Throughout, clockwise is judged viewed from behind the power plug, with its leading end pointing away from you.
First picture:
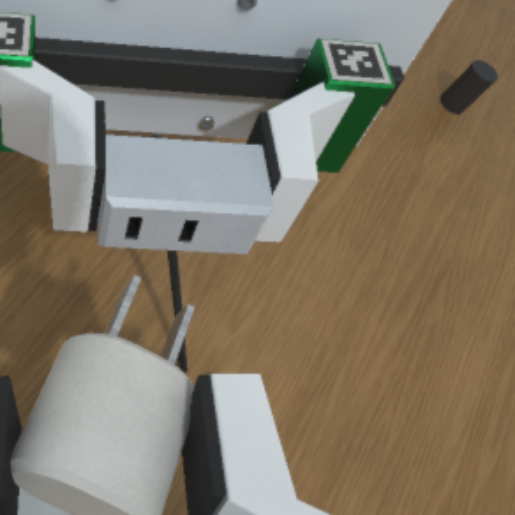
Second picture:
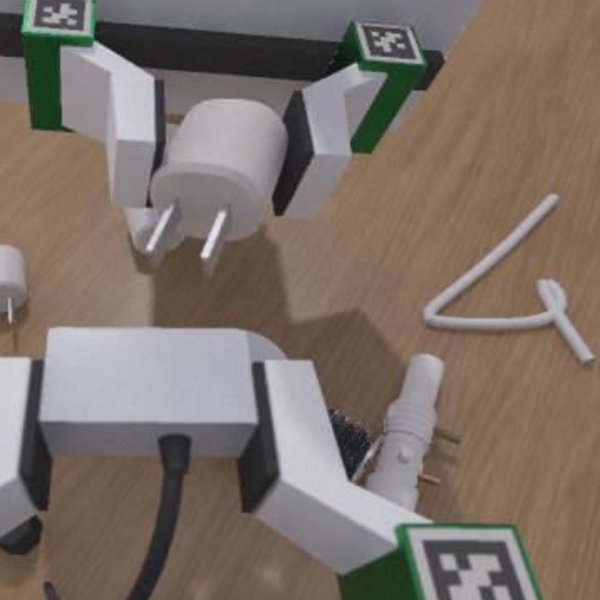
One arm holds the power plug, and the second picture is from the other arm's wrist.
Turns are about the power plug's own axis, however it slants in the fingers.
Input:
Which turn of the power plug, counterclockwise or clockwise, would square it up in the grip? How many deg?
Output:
counterclockwise, 19°
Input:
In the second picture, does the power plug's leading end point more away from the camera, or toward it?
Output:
toward
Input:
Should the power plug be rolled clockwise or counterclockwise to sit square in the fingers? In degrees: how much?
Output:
counterclockwise, 19°
